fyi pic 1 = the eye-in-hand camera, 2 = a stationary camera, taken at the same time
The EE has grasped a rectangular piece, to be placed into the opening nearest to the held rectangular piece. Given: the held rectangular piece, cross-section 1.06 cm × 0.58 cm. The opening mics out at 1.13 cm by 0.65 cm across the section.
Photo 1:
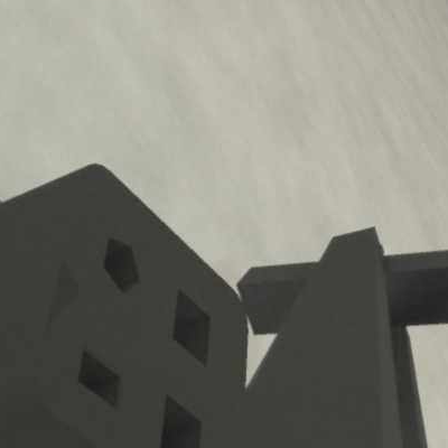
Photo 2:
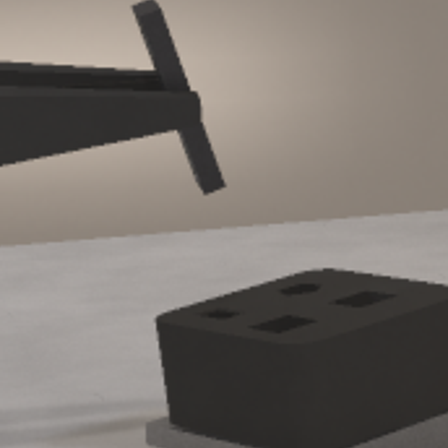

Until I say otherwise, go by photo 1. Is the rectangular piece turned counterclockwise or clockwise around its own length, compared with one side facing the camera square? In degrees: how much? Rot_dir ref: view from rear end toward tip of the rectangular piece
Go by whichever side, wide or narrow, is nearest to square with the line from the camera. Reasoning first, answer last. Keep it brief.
Across its tip, its midline runs from [243, 275] to [261, 325]
Square to the camera, that would run from [251, 271] to [253, 331]
So it's rolled about 31° counterclockwise
=> Counterclockwise, 31 degrees
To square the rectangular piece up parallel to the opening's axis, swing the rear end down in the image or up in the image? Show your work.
Tip at [252, 301]
30 mm back along its center line: [400, 290]
If it were straight, that would be at [398, 244]
The difference has a component of 42.8 px down in the image
At about 5.85 px/mm, that's 42.8 / 5.85 = 7.3 mm
Its rear end leans asin(7.3 / 30) = 14° that way, so its tip points up in the image
=> Up
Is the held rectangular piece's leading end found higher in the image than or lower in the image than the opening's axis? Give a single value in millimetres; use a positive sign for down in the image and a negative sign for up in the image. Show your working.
Tip at [252, 301], opening at [102, 378]
Gap along the axis ≈ 33.2 mm
Pushed straight in, it lands at [101, 359]
Its miss has a component of 18.0 px up in the image
Scale that way ≈ 5.42 px/mm
Offset = 18.0 / 5.42 = 3.3 mm
=> -3.3
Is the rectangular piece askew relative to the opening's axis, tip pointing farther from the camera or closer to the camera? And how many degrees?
Farther, 8 degrees
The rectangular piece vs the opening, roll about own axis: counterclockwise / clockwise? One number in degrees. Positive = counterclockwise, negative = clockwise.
-26
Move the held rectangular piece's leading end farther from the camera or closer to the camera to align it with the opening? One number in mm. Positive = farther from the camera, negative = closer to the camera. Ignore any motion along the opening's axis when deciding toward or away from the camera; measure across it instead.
-1.3
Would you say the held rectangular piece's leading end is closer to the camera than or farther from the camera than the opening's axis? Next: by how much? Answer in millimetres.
Farther, 1.3 mm
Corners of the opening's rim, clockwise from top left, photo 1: [86, 348], [122, 376], [118, 407], [80, 379]
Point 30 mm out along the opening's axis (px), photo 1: [239, 325]
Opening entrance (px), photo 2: [220, 313]
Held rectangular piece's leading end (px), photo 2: [211, 184]
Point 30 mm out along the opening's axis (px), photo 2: [204, 199]
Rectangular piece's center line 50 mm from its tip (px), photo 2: [146, 7]
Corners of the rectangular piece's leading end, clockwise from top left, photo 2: [196, 182], [217, 174], [226, 187], [204, 195]
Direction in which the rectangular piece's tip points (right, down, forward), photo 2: [0.25, 0.87, 0.43]
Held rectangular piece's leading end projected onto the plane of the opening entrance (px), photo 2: [228, 309]
